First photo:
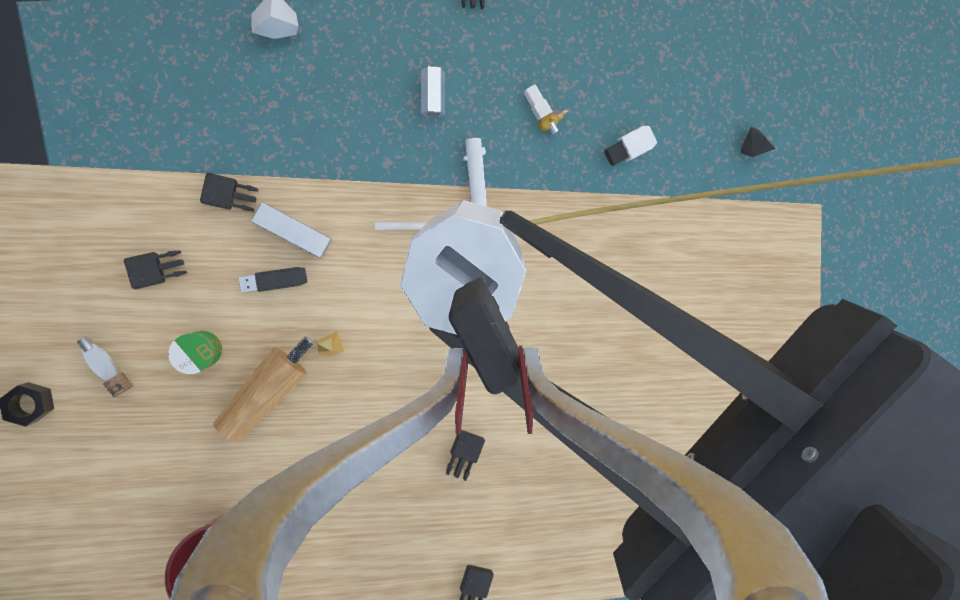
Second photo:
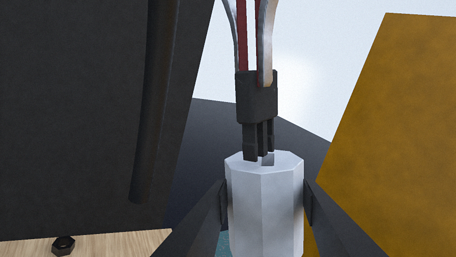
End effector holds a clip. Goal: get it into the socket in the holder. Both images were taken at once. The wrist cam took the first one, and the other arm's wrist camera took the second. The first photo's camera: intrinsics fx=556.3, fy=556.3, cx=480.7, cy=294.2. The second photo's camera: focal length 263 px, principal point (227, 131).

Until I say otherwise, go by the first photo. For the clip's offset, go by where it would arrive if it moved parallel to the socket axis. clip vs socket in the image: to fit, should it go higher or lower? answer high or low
high
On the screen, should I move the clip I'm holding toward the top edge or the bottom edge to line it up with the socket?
top
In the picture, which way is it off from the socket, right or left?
right
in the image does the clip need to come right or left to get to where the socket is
left
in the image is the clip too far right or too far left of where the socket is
too far right
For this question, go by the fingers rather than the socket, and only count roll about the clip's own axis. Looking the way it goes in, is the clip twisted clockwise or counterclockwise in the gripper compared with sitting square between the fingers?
It's twisted counterclockwise in the gripper.
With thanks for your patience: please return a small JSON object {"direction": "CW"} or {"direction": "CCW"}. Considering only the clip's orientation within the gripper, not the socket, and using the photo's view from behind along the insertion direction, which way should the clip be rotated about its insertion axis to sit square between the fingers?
{"direction": "CW"}
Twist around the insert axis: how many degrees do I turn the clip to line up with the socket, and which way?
25°, counterclockwise
